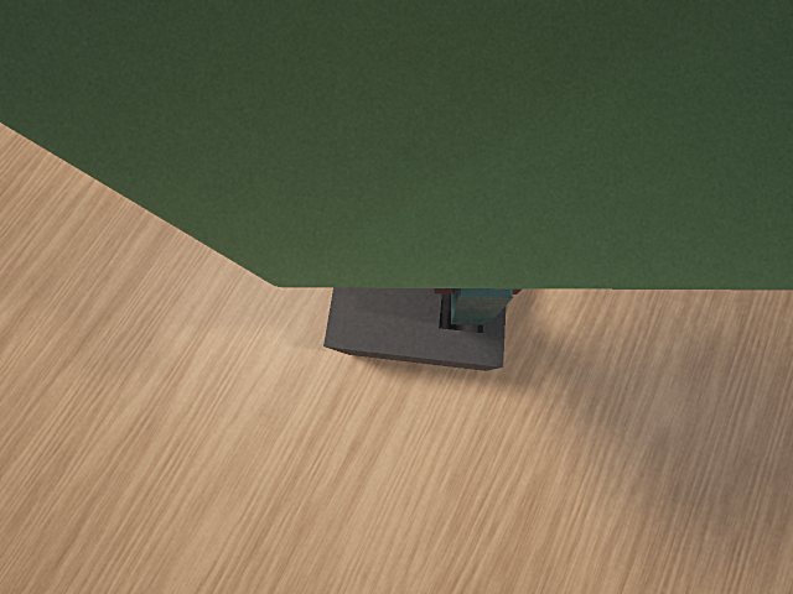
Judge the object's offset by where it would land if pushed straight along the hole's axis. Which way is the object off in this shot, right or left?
It's off to the right.
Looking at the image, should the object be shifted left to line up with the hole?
Yes
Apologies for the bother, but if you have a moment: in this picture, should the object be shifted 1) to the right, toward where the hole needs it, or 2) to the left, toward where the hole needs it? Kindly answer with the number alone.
2
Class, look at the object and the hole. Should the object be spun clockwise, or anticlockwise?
clockwise
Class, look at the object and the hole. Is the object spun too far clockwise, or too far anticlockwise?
anticlockwise
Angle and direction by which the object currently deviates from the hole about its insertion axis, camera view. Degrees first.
5° counterclockwise
